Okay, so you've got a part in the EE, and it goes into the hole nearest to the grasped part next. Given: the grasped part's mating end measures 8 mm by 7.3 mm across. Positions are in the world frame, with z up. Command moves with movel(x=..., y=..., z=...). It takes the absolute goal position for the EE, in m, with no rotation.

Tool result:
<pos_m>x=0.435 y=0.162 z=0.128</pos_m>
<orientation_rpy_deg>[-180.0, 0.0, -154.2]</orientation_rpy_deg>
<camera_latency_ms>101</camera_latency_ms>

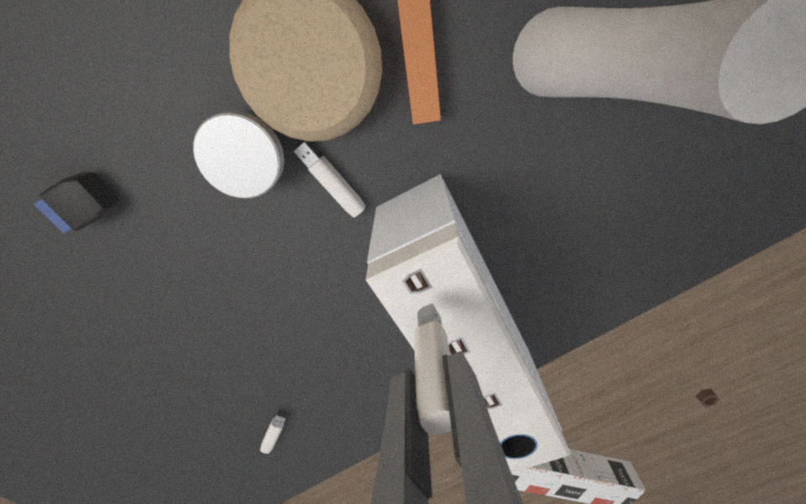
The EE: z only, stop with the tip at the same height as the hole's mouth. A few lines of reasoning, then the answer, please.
Now at x=0.435 y=0.162 z=0.128
Move by x=0.000 y=0.000 z=-0.011
x: 0.435 + 0.000 = 0.435
y: 0.162 + 0.000 = 0.162
z: 0.128 - 0.011 = 0.117
=> movel(x=0.435, y=0.162, z=0.117)
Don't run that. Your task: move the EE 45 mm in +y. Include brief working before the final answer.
Now at x=0.435 y=0.162 z=0.128
Move by x=0.000 y=0.045 z=0.000
x: 0.435 + 0.000 = 0.435
y: 0.162 + 0.045 = 0.207
z: 0.128 + 0.000 = 0.128
=> movel(x=0.435, y=0.207, z=0.128)
